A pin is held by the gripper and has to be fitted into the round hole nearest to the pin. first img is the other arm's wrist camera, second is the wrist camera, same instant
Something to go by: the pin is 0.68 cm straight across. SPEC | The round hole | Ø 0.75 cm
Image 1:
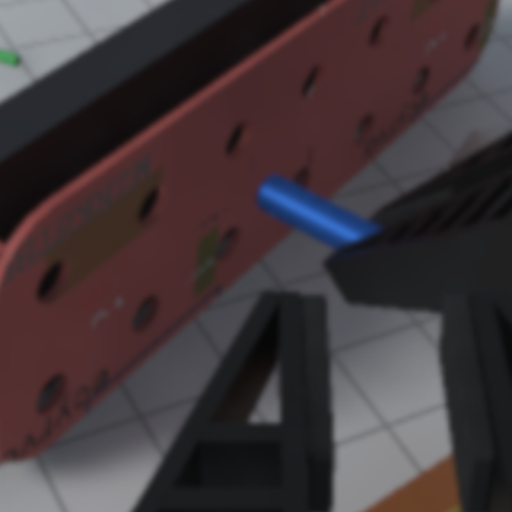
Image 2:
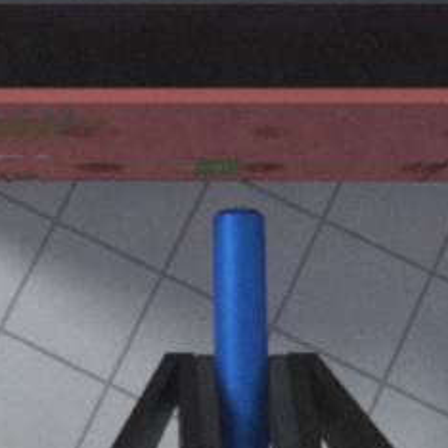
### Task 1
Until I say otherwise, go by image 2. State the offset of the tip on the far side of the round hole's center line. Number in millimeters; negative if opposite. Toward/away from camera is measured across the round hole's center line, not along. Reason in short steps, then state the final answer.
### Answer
Image 2: tip at (238, 210), round hole at (281, 131)
Image 1: tip at (264, 190), round hole at (238, 140)
Let g be the gap along the axis, d the offset away from image 2's camera, and s the offset to the right in image 2
s ≈ -5.6 mm
In image 2 it looks 10.0 mm out along the axis: 0.98 g + 0.22 d = 10.0
In image 1 it looks 5.6 mm across the axis (down is positive): 0.67 d - 0.74 s = 5.6
Solving: g = 9.7 mm, d = 2.2 mm
So: 2.2
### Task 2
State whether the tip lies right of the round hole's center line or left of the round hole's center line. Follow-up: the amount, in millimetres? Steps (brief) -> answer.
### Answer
Tip at (238, 210), round hole at (281, 131)
Gap along the axis ≈ 9.8 mm
Pushed straight in, it lands at (237, 136)
Its miss has a component of 43.9 px left
Scale that way ≈ 7.82 px/mm
Offset = 43.9 / 7.82 = 5.6 mm
So: left, 5.6 mm
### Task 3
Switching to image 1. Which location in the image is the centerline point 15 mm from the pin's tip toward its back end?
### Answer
(337, 227)
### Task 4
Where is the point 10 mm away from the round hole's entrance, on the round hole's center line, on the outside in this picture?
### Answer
(284, 163)
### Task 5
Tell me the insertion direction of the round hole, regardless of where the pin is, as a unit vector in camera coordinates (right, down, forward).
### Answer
[-0.81, -0.38, 0.44]
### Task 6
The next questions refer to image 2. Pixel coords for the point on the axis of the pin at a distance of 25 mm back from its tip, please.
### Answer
(241, 410)
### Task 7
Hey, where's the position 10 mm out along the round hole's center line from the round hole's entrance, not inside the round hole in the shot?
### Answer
(282, 209)
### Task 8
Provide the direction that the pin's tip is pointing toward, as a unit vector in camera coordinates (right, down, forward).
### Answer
[0.00, -0.98, 0.18]
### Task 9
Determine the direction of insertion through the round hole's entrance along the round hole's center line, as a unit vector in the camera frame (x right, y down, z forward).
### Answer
[0.00, -0.98, 0.18]
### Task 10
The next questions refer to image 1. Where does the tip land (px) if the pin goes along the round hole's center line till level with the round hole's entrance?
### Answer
(219, 166)
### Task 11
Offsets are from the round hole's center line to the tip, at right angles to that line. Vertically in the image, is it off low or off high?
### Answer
Low
